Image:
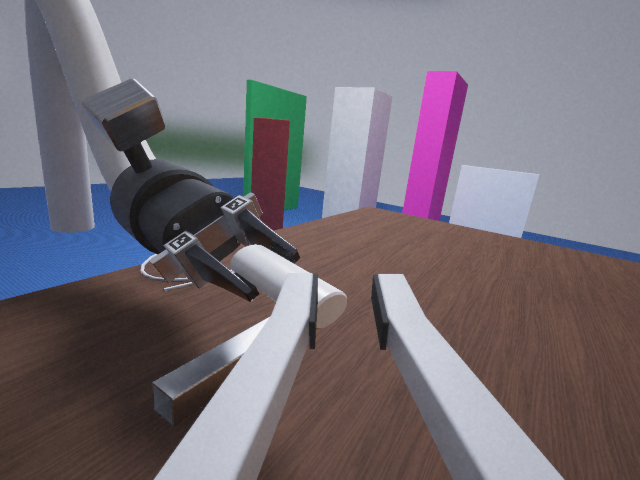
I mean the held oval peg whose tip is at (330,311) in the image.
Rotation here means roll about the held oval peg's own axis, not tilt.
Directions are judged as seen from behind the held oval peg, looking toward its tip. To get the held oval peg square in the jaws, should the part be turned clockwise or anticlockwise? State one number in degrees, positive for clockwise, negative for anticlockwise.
30
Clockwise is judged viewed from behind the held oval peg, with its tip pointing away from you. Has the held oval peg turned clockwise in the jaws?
no
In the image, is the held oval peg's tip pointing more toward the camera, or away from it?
toward
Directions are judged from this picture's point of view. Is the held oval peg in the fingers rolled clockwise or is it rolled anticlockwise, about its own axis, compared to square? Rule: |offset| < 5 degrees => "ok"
clockwise
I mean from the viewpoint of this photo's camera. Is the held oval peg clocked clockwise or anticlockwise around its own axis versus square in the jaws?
clockwise
